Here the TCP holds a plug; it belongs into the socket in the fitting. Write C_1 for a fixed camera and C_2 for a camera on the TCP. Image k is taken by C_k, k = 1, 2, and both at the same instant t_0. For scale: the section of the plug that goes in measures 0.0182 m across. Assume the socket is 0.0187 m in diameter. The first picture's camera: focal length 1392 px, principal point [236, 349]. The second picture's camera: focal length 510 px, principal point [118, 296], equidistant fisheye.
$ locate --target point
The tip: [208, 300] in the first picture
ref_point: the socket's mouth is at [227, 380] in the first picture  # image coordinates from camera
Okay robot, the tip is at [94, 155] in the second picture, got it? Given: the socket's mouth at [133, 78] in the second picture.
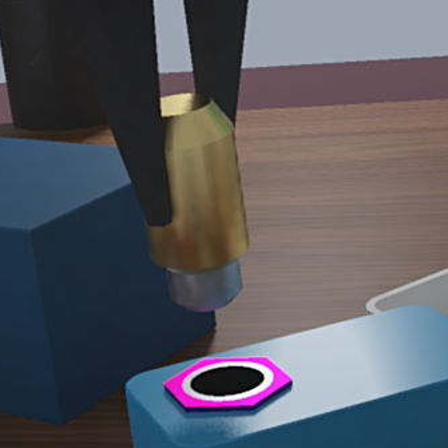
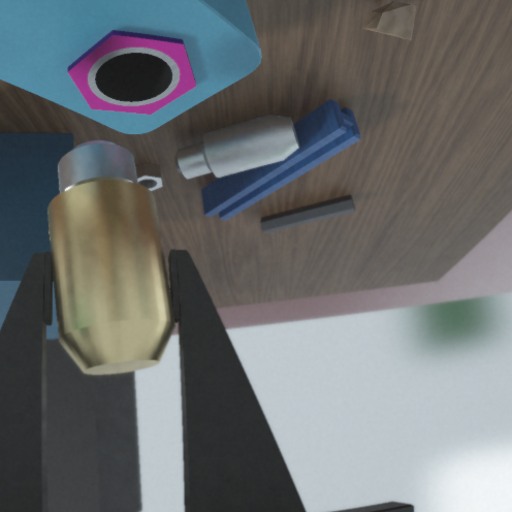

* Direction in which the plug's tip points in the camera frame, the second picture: [-0.12, -0.95, 0.28]
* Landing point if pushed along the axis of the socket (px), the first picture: [215, 361]
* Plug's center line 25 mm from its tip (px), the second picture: [106, 251]
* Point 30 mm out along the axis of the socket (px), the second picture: [143, 185]
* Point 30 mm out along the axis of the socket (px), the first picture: [214, 266]
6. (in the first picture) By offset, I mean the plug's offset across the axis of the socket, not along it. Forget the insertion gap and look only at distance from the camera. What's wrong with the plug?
Too far from the camera.
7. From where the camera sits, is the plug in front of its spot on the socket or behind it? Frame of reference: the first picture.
behind
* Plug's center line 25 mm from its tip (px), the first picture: [193, 207]
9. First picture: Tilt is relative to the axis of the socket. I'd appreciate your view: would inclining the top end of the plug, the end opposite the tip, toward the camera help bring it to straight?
No
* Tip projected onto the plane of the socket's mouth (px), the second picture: [93, 101]
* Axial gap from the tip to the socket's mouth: 16.6 mm
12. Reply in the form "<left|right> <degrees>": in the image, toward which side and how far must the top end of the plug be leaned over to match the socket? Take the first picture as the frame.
right 2
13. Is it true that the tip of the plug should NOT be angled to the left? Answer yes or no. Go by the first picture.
no
